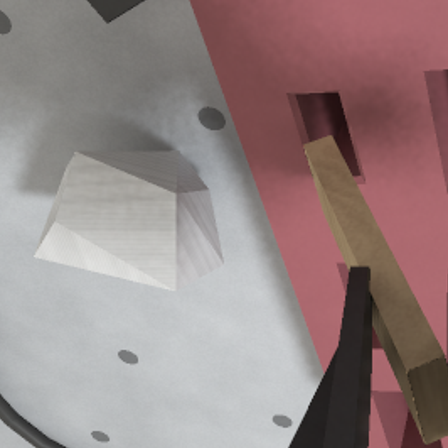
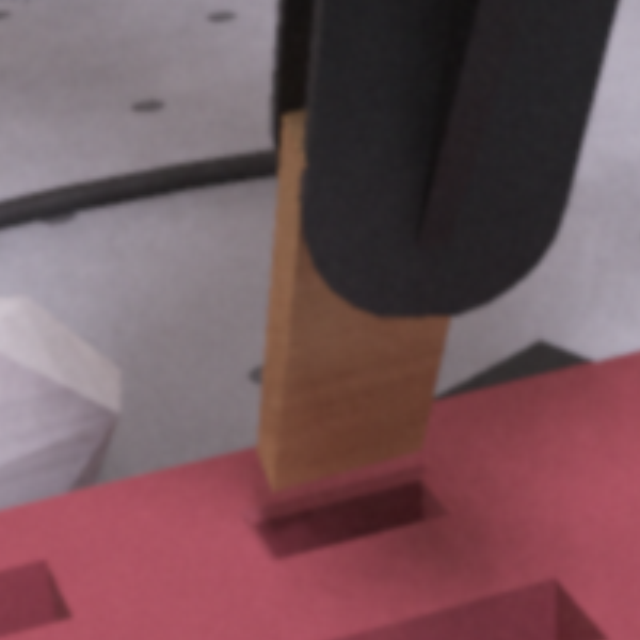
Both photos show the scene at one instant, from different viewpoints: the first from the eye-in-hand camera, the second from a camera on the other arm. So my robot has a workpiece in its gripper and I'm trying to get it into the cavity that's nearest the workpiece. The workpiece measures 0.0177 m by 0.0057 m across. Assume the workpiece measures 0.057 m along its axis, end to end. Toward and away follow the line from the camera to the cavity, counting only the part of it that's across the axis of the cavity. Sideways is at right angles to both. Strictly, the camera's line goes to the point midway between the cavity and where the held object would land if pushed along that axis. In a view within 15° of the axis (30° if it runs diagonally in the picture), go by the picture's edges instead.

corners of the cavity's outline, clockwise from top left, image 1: (293, 97), (337, 95), (359, 179), (318, 180)

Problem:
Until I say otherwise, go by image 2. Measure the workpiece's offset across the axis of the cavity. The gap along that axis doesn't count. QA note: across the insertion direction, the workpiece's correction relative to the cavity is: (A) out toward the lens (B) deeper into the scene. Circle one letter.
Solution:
B
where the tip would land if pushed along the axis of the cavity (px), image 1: (339, 145)
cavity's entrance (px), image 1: (327, 139)

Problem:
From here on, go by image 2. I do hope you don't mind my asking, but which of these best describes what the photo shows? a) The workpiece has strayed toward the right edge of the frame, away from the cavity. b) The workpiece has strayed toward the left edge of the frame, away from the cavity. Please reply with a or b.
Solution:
b

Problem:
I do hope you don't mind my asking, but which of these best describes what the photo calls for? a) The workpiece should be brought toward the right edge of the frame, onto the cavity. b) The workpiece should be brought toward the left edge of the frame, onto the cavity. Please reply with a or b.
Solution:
a
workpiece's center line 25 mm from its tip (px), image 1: (365, 256)

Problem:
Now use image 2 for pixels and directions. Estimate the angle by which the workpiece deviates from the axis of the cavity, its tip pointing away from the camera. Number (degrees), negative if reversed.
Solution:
30

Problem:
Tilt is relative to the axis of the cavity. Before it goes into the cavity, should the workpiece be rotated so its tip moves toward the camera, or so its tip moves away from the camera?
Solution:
It should be rotated so its tip moves toward the camera.
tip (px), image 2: (339, 450)
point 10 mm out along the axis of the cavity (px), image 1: (314, 170)
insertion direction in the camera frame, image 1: [0.18, -0.59, 0.79]
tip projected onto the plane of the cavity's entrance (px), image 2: (345, 523)

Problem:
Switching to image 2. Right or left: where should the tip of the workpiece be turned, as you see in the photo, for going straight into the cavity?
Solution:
right
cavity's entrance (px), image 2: (351, 511)
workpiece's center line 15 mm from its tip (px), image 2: (350, 378)

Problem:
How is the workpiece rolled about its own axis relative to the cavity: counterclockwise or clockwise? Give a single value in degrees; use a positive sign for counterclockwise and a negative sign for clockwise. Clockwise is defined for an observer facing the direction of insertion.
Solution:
-1

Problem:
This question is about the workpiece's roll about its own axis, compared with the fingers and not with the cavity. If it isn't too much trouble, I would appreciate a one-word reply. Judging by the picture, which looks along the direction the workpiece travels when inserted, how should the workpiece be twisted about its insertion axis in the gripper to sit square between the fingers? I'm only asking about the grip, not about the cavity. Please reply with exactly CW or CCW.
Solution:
CW
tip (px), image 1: (327, 175)

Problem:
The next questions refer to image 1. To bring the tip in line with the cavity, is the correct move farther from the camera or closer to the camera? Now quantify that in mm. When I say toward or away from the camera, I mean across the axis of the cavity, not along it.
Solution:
0.2 mm closer

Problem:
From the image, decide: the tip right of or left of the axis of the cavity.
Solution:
right

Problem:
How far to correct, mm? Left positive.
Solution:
2.7 mm
